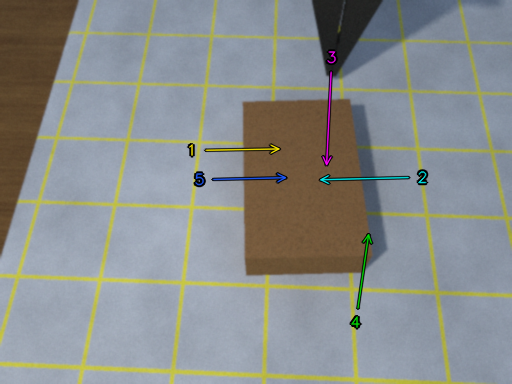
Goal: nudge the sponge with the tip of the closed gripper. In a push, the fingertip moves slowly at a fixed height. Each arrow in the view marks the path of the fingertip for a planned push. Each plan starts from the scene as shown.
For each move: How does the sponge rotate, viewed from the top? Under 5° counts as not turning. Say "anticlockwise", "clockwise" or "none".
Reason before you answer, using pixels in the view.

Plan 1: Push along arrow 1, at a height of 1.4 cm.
Center of mass: (300, 183)
Path: (205, 150) to (278, 148)
Looking along the push, its line passes 2.2 cm left of the center of mass.
Pushing on the left turns it clockwise.
Answer: clockwise

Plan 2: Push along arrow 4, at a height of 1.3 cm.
Center of mass: (300, 183)
Path: (357, 308) to (368, 234)
Looking along the push, its line passes 4.0 cm right of the center of mass.
Pushing on the right turns it counterclockwise.
Answer: anticlockwise
